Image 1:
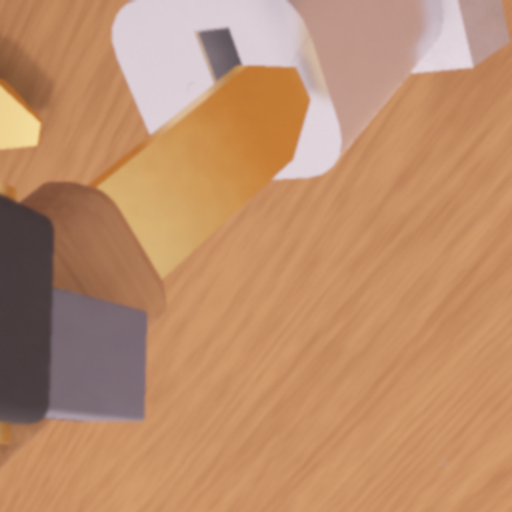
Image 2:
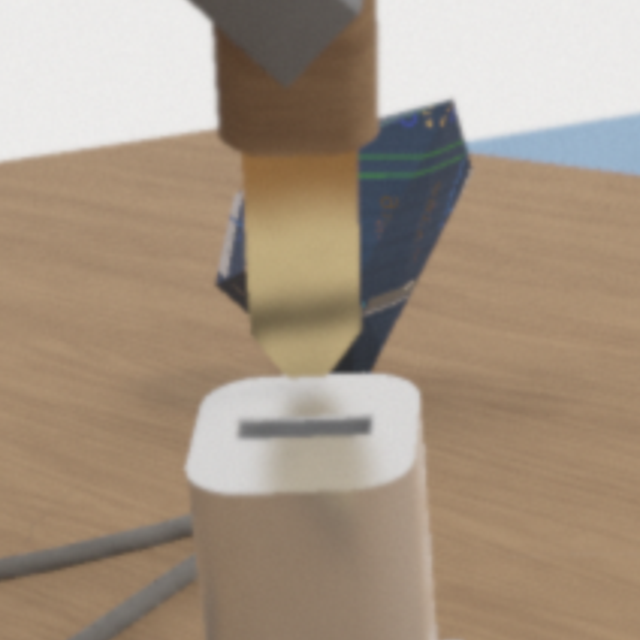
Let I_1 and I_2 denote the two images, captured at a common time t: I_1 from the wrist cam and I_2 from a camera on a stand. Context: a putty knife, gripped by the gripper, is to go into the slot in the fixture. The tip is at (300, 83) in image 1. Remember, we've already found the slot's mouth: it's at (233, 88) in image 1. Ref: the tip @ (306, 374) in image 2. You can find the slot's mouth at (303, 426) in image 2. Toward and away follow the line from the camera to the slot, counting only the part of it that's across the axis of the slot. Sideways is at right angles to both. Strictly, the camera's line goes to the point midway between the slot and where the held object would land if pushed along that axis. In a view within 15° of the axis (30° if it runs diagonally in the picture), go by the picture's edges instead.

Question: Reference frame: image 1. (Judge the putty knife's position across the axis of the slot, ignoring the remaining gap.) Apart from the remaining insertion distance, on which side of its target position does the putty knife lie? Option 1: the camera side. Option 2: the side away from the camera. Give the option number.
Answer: 1
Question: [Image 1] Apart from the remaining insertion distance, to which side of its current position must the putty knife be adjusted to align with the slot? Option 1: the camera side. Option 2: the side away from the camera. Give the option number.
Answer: 2
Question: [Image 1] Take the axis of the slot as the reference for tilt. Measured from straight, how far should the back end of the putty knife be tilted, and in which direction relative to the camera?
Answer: 14°, toward the camera
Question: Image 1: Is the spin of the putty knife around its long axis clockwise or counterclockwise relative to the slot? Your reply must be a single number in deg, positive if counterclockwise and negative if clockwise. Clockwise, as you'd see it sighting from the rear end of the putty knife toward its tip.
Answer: 5
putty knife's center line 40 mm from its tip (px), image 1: (103, 252)
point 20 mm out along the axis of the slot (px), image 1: (162, 155)
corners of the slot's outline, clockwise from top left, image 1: (196, 32), (227, 29), (268, 142), (238, 144)
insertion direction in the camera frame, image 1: [0.34, -0.65, 0.68]
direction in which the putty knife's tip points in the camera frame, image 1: [0.52, -0.67, 0.52]
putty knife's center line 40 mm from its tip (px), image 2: (298, 118)
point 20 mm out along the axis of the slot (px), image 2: (290, 282)
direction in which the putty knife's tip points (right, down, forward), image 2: [0.01, 0.75, 0.66]
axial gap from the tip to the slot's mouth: 1 mm
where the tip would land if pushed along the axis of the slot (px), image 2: (307, 385)
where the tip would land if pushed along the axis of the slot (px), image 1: (305, 79)
